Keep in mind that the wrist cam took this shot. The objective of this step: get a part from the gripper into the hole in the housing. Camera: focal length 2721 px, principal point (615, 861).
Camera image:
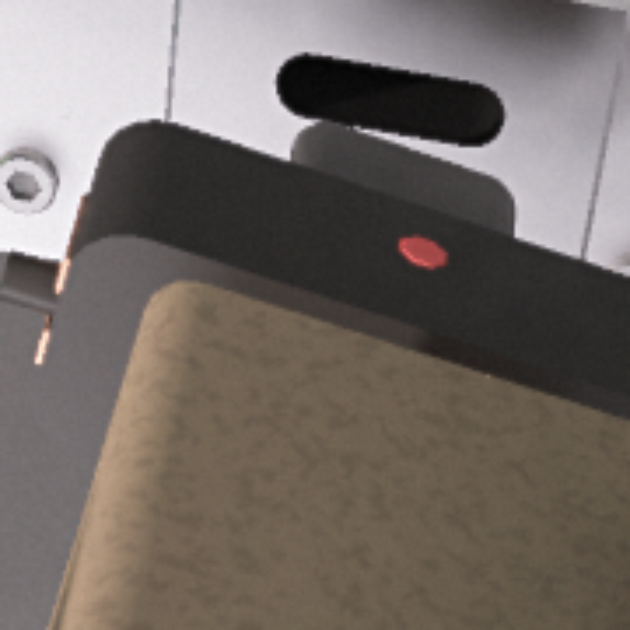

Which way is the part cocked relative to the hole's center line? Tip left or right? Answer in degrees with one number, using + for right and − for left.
-1

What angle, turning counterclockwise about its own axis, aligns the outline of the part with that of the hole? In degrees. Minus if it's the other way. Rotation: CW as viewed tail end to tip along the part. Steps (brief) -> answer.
Across its tip, its midline runs from (300, 139) to (507, 210)
Matched to the hole, that would run from (296, 157) to (512, 193)
So it's rolled about 11° clockwise
So: 11

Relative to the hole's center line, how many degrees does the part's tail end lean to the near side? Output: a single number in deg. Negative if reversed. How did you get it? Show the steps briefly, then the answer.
Tip at (405, 175)
30 mm back along its center line: (370, 475)
If it were straight, that would be at (361, 442)
The difference has a component of 32.1 px to the far side
At about 17.71 px/mm, that's 32.1 / 17.71 = 1.8 mm
Its tail end leans asin(1.8 / 30) = 3° that way, so its tip points to the near side
So: -3

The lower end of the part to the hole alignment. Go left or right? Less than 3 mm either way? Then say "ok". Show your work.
Tip at (405, 175), hole at (390, 100)
Gap along the axis ≈ 7.8 mm
Pushed straight in, it lands at (414, 118)
Its miss has a component of 26.5 px right
Scale that way ≈ 17.01 px/mm
Offset = 26.5 / 17.01 = 1.6 mm
So: ok
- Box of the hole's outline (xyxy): [276, 53, 504, 147]
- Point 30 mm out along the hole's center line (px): (345, 344)
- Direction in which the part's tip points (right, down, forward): [0.00, -0.68, 0.74]
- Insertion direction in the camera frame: [0.01, -0.63, 0.78]
